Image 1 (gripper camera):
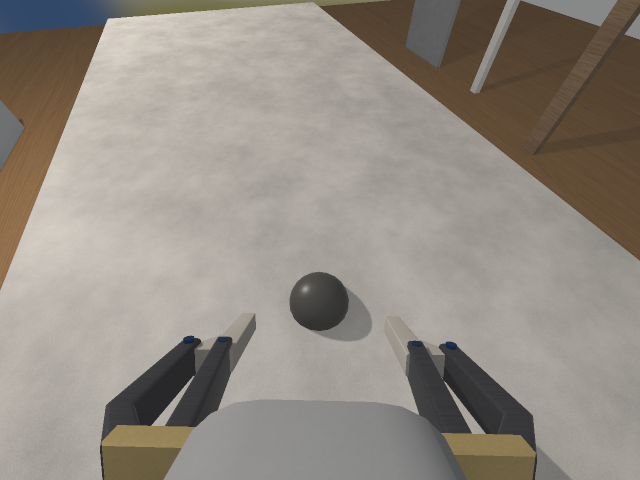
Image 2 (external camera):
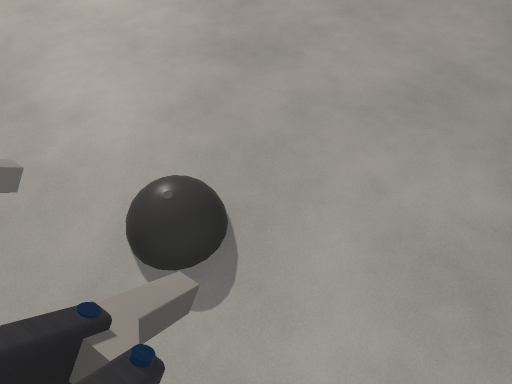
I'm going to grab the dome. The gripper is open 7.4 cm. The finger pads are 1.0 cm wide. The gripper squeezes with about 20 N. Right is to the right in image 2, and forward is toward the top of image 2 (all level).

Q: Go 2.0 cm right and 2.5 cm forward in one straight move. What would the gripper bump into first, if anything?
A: Nothing
